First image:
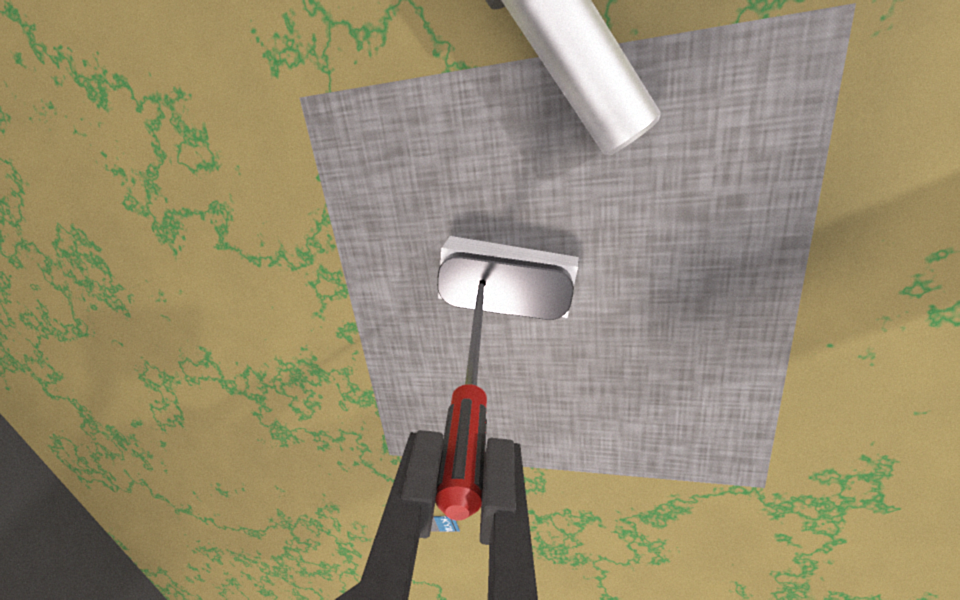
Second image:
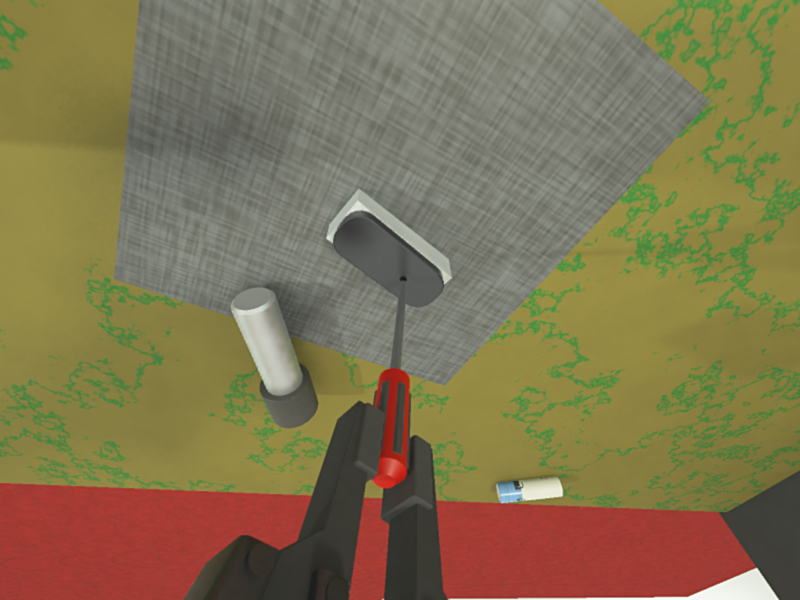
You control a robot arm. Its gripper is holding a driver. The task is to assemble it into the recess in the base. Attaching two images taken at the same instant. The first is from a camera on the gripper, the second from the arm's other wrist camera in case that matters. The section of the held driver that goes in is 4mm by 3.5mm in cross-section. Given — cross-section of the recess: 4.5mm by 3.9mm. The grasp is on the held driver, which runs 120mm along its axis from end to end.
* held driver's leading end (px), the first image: (481, 286)
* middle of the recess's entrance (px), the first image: (482, 282)
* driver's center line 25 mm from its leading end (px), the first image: (478, 312)
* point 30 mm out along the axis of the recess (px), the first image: (473, 308)
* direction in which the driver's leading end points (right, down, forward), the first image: [0.05, -0.47, 0.88]
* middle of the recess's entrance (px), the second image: (403, 279)
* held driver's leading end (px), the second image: (403, 283)
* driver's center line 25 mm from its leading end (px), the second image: (401, 305)
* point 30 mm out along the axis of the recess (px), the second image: (402, 310)
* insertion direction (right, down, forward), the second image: [0.02, -0.57, 0.82]
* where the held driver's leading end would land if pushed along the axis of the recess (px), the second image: (403, 279)
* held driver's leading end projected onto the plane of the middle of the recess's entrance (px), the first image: (482, 283)

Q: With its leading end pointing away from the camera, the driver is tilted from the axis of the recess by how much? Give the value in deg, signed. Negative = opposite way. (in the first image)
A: -2

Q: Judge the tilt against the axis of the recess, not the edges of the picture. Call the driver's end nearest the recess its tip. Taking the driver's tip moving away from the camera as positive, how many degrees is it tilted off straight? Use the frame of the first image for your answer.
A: -2°

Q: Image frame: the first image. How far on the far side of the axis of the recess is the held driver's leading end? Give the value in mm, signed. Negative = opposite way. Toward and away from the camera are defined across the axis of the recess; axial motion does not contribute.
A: 0.2

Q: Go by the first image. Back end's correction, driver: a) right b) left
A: b

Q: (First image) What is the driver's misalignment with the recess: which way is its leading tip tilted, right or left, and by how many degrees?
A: Left, 6 degrees

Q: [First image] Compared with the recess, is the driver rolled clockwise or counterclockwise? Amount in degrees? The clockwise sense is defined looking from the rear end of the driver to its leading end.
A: Can't tell exactly from this view: somewhere between 5 degrees clockwise and 27 degrees counterclockwise. I'd look again from closer, or from another side.
